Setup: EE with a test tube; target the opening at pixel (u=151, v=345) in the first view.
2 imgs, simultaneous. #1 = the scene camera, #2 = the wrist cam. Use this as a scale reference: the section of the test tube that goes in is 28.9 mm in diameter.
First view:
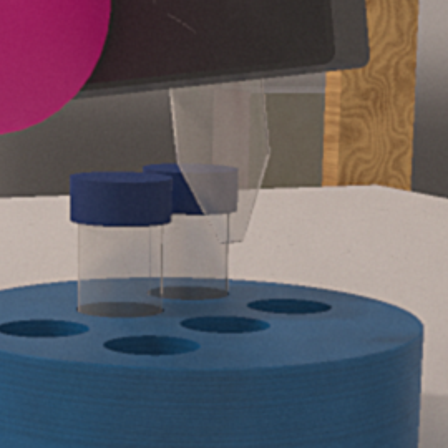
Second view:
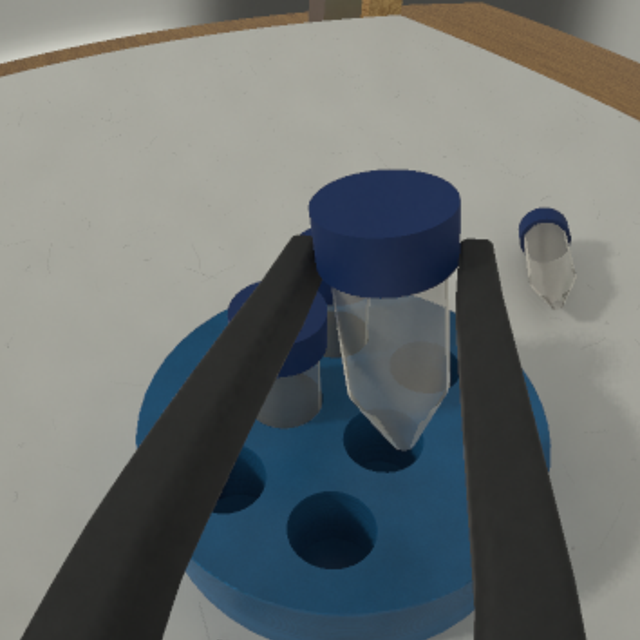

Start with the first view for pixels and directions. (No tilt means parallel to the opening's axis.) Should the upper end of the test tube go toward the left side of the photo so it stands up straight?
No
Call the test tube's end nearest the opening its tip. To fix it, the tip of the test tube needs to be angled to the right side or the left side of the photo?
It needs to be angled to the left side.
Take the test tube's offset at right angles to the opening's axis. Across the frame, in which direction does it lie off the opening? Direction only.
right
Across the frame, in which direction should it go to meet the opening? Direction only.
left
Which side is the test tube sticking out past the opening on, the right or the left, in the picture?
right
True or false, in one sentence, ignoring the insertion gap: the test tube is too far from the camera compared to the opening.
True, it is too far from the camera.
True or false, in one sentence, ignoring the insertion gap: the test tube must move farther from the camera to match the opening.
False, it must not move farther from the camera.
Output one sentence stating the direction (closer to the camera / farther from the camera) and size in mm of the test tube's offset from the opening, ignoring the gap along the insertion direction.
The test tube is 12 mm farther from the camera.
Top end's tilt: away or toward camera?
away
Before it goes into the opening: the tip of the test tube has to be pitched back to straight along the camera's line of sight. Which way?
Away from the lens
